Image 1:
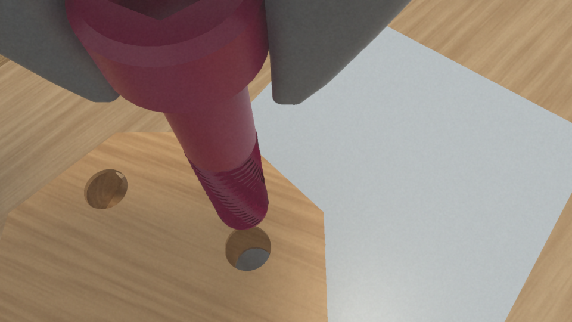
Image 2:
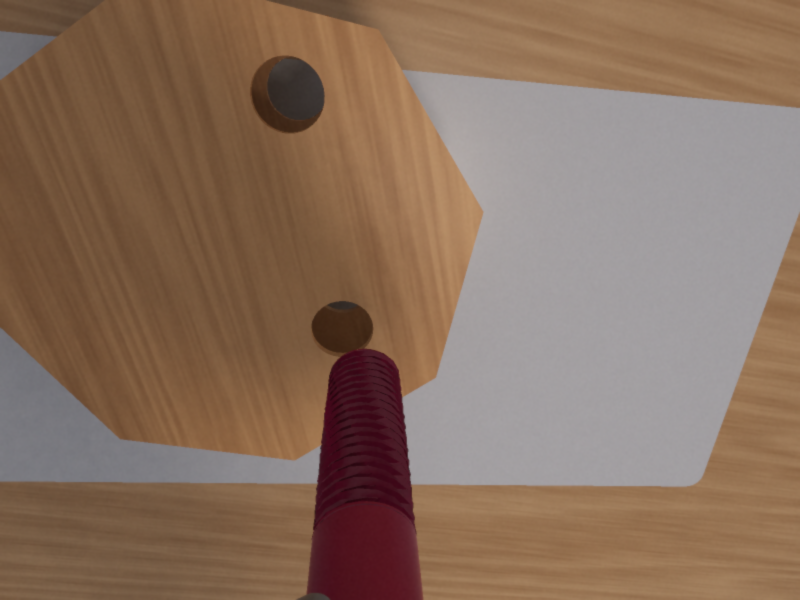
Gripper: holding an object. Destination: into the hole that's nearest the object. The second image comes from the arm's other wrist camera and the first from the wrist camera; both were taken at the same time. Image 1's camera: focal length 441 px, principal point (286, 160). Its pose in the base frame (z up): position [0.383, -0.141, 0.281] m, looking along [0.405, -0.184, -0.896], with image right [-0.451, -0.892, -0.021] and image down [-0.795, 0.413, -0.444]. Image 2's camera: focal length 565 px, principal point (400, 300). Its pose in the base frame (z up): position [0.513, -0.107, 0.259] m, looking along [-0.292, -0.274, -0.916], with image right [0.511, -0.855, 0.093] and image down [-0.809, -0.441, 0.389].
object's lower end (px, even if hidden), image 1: (243, 205)
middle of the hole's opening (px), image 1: (247, 247)
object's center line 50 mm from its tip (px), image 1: (223, 148)
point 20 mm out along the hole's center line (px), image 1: (242, 234)
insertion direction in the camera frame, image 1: [0.02, 0.44, 0.90]
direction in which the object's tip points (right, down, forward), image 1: [0.02, 0.41, 0.91]
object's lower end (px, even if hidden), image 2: (364, 378)
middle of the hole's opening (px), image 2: (342, 329)
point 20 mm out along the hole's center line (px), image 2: (342, 358)
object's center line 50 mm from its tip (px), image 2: (364, 515)
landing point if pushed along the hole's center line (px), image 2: (360, 323)
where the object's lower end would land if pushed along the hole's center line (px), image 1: (251, 233)
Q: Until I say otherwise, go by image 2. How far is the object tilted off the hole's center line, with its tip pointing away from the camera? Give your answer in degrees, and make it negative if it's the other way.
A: -1
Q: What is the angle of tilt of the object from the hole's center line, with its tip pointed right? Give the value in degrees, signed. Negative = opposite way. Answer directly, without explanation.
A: 2
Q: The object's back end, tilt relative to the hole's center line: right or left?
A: left
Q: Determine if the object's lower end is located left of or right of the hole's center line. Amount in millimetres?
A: right, 6.1 mm
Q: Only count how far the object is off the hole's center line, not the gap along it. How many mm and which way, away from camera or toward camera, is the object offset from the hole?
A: 2.2 mm toward the camera.
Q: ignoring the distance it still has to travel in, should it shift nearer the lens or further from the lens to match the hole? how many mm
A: further from the lens, 2.2 mm
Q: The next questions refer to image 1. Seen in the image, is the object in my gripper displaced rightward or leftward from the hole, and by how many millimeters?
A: Rightward, 3.5 mm
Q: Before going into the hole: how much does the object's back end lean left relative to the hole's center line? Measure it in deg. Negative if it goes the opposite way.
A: 1
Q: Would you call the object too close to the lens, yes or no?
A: No
